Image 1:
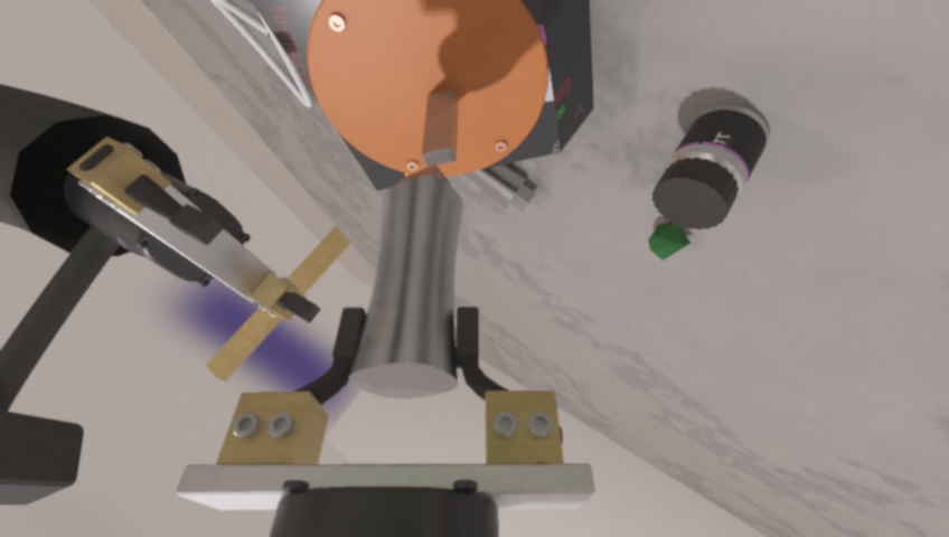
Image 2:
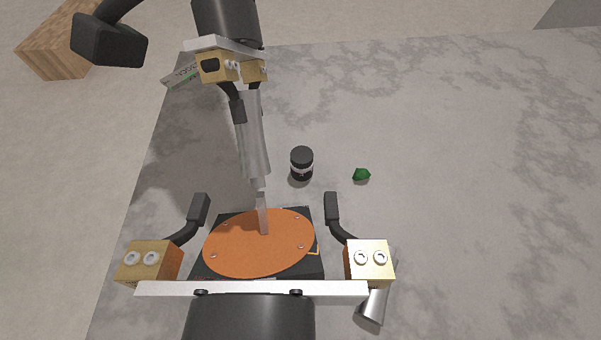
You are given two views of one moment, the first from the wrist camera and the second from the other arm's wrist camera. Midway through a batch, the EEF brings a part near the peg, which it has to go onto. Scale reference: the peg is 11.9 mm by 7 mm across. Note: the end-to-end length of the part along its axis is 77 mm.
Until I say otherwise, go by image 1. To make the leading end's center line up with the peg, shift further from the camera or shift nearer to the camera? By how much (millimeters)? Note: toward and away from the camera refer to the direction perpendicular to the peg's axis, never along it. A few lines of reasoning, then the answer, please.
Image 1: leading end at [425, 181], peg at [438, 159]
Image 2: leading end at [257, 184], peg at [259, 193]
Let g be the gap along the axis, d the offset away from image 1's camera, and s the offset to the right in image 1
s ≈ -4.4 mm
In image 1 it looks 8.4 mm out along the axis: 0.66 g + 0.75 d + 0.01 s = 8.4
In image 2 it looks 7.6 mm out along the axis: 0.91 g - 0.22 d + 0.36 s = 7.6
Solving: g = 10.6 mm, d = 2.0 mm
So: 2.0 mm nearer
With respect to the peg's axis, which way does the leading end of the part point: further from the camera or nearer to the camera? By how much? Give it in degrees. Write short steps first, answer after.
If it were straight, the part would be seen about 45° from end-on
It's seen about 44° from end-on
Its rear end leans 45 - 44 = 1° nearer to the camera, so its leading end points further from the camera
So: 1° further
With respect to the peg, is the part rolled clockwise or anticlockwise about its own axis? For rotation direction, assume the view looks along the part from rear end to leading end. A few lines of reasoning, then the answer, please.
Across its leading end, its midline runs from [407, 189] to [443, 173]
Matched to the peg, that would run from [405, 185] to [446, 177]
So it's rolled about 13° anticlockwise
So: anticlockwise
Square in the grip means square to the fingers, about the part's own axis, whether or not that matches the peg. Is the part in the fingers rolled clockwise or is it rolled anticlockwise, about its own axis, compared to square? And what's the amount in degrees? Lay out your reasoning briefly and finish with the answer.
Across its leading end, its midline runs from [407, 189] to [443, 173]
Square in the fingers, that would run from [403, 181] to [447, 181]
So it's rolled about 28° anticlockwise
So: 28° anticlockwise
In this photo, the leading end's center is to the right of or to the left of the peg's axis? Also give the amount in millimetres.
4.4 mm left
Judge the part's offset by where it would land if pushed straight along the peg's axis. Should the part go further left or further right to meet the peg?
right
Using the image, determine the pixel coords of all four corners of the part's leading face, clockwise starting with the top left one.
[398, 179], [435, 163], [452, 183], [416, 198]
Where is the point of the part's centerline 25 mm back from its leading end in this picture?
[420, 233]
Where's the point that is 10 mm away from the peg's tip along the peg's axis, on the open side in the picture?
[437, 178]
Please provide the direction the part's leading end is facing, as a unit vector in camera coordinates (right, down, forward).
[0.01, -0.82, 0.57]
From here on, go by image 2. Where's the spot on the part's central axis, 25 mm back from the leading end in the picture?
[253, 156]
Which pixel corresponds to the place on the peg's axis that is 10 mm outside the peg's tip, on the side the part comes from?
[258, 183]
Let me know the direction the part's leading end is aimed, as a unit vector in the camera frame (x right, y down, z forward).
[0.08, 0.94, 0.34]
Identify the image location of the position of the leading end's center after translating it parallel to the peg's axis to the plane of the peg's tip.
[259, 195]
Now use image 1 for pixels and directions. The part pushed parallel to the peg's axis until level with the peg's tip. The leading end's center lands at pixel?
[427, 162]
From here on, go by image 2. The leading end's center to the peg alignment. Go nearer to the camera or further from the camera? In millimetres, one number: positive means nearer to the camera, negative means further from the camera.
-4.7
